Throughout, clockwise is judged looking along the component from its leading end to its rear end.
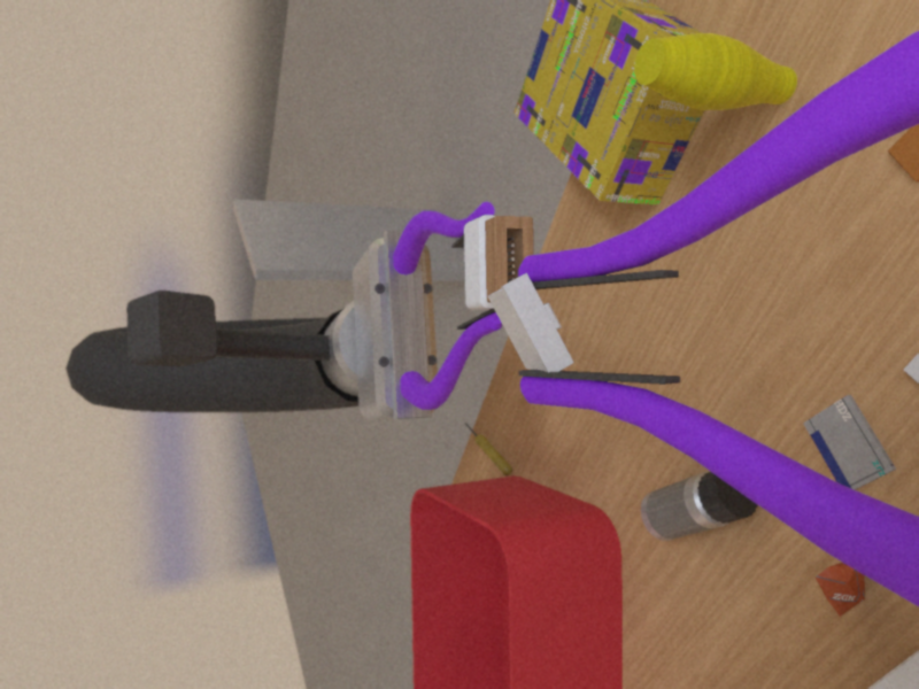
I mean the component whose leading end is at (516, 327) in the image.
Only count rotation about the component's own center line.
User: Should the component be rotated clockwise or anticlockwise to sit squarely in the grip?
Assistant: Anticlockwise
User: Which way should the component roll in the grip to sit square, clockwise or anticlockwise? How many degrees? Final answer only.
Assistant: Anticlockwise, 27 degrees
